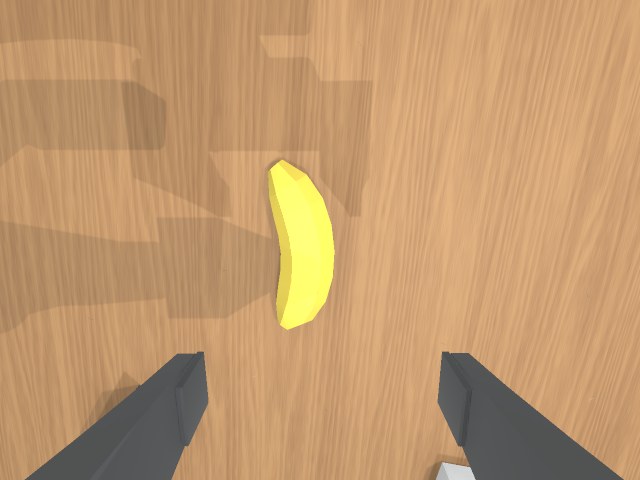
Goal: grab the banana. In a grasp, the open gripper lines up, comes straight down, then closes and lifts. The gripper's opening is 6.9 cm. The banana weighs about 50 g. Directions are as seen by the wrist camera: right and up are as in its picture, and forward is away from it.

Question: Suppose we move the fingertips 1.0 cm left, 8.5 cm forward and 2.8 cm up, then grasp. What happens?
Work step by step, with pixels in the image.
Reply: Open fingertips: (239, 263) and (366, 263)
Their height above the table: 3.1 cm
Way in: clear.
Between the pads: nothing. They close 0.3 cm short of it.
Answer: The fingers miss it, and close on air.
